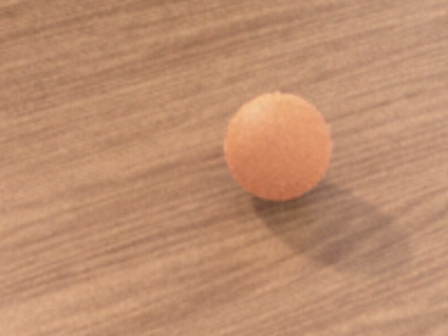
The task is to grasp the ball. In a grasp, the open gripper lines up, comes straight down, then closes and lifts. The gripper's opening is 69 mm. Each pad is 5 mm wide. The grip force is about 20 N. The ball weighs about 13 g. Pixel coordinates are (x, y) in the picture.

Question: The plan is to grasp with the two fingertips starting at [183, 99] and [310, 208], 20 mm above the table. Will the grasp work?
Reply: No.
